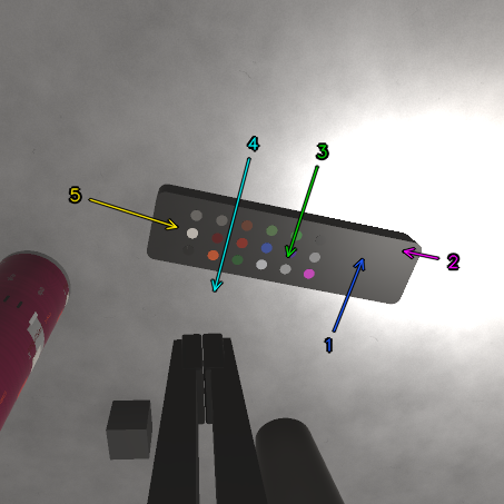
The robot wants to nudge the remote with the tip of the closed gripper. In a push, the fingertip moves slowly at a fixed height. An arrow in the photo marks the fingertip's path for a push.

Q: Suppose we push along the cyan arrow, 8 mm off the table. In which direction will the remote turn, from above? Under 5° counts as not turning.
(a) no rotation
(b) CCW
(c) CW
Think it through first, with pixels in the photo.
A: The push goes from [249, 158] to [214, 290].
In the photo, it goes mostly down.
The center of mass is at [282, 245].
The push's line passes left of the center of mass.
Pushing down, left of the center of mass, turns it counterclockwise.
Answer: b
